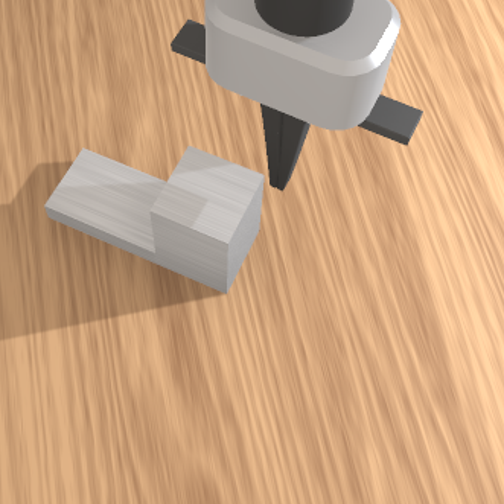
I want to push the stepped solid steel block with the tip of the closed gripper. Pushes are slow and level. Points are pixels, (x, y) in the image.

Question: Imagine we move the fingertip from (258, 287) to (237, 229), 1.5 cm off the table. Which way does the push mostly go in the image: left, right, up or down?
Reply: up

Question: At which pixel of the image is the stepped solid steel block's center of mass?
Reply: (183, 216)

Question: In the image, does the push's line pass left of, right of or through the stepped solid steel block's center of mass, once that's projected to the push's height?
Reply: Right of it

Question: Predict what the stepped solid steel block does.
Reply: It slides, and turns counterclockwise by about 10° (seen from above).
